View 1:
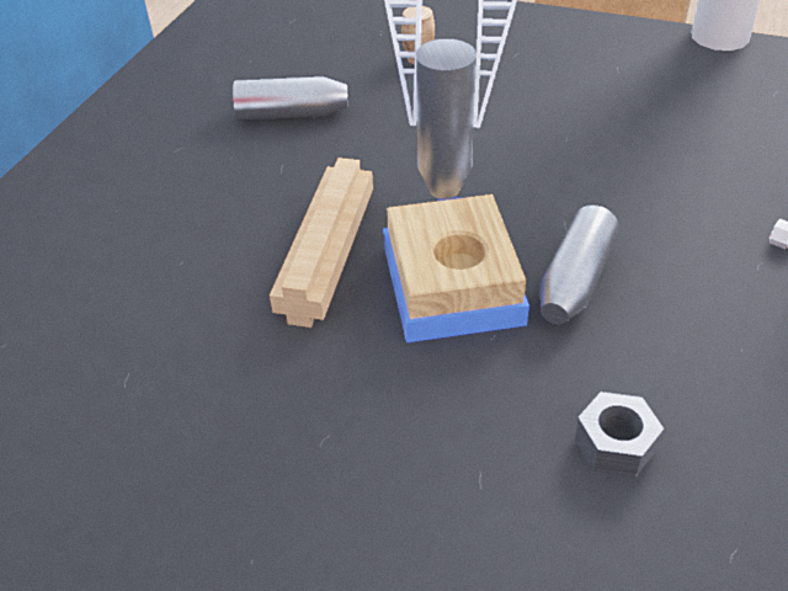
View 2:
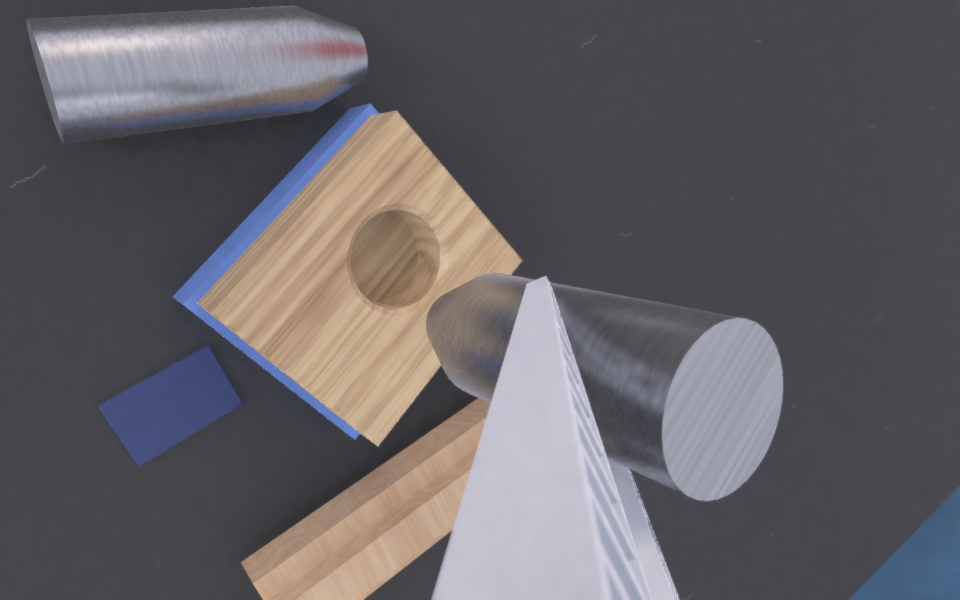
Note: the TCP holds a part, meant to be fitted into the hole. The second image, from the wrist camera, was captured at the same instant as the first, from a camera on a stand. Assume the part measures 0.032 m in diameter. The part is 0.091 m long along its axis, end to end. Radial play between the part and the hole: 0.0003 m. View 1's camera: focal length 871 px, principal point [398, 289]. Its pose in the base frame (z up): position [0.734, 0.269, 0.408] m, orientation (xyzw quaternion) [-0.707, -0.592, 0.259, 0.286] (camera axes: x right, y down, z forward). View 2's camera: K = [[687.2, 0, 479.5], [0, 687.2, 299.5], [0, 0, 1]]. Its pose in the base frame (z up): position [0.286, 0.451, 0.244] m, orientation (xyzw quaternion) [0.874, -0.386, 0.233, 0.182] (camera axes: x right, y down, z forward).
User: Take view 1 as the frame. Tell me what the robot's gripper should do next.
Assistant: Shift the part 10 mm right and 10 mm towards the camera. Then slide it straight in.
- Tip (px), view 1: [444, 190]
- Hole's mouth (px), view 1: [459, 249]
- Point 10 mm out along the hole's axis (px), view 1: [459, 237]
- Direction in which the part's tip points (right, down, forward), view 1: [0.03, 0.71, 0.70]
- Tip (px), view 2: [453, 322]
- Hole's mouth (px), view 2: [400, 260]
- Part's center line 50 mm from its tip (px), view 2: [570, 360]
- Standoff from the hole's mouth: 39 mm
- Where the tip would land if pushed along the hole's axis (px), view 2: [391, 302]
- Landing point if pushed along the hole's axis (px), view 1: [443, 238]
